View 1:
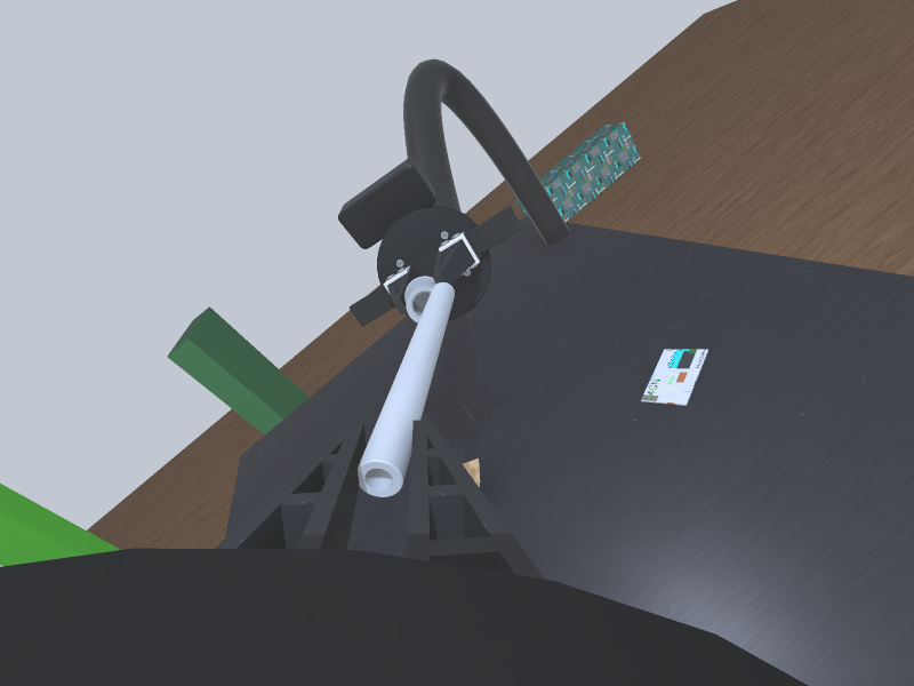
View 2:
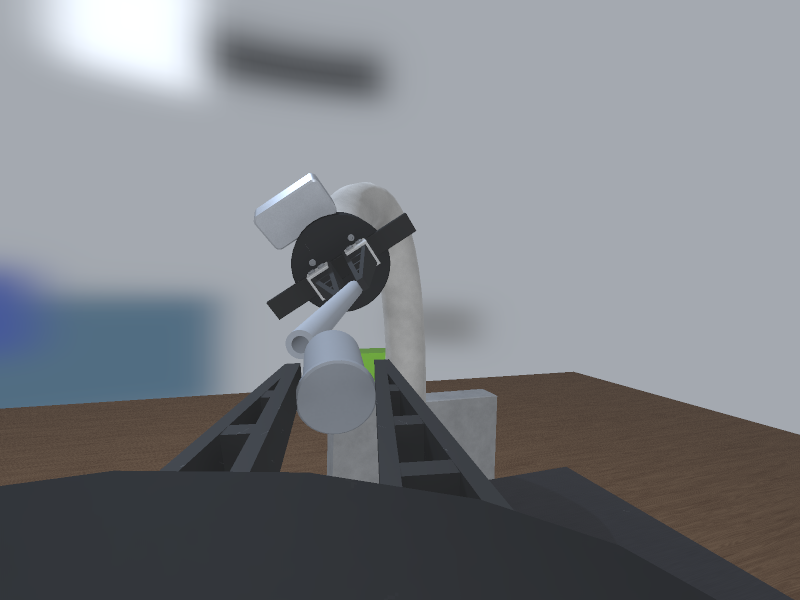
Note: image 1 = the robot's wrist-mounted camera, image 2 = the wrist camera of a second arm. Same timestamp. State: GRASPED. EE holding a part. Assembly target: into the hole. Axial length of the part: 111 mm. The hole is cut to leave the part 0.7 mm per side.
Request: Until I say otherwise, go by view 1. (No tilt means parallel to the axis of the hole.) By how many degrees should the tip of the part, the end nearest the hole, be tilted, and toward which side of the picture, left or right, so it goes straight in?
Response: 9° to the left
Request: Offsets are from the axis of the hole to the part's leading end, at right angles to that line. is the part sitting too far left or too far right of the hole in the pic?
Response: too far right
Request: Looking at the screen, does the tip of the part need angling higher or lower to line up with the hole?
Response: Lower
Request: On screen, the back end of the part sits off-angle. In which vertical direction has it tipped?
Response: Down
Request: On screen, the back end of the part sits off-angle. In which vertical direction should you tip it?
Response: Up
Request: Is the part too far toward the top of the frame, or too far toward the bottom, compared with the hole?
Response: Too far toward the top
